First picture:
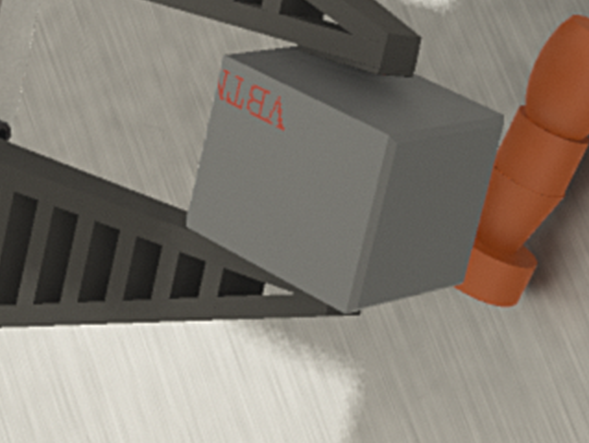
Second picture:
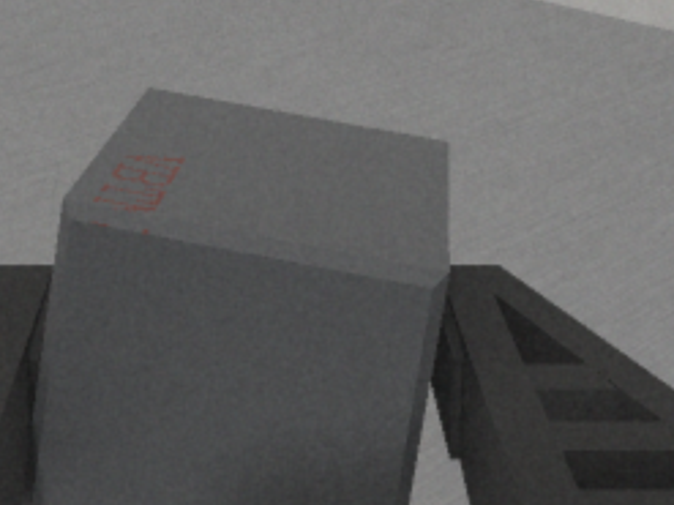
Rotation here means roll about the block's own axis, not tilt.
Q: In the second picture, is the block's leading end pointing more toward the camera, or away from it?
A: Away

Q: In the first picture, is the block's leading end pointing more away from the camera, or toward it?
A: Toward

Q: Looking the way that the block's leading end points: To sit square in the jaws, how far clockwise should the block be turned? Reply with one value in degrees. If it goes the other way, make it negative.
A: -9

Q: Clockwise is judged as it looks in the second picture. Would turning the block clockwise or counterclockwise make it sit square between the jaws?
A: Counterclockwise
